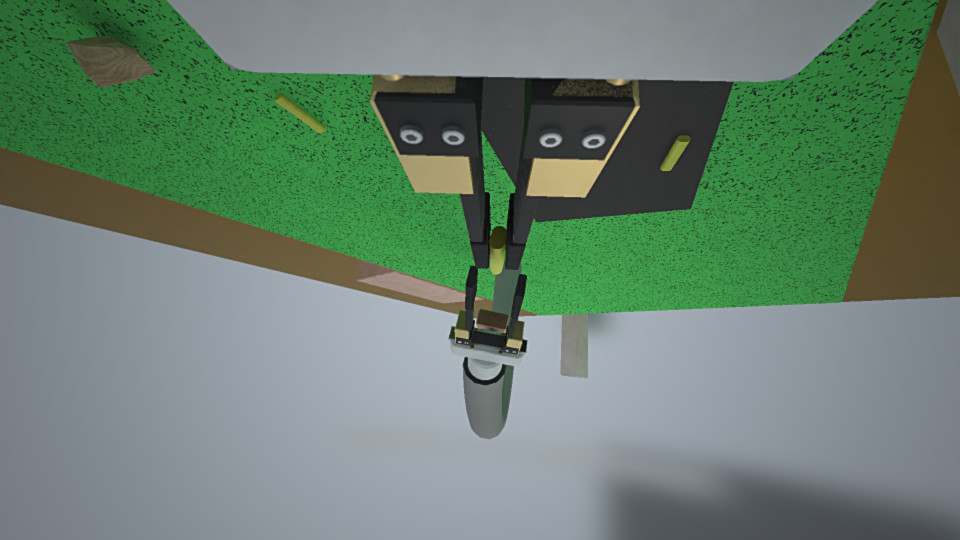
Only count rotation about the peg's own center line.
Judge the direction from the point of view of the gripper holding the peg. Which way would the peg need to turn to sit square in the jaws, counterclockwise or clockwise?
Counterclockwise
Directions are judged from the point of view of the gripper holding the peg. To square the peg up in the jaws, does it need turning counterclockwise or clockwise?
Counterclockwise
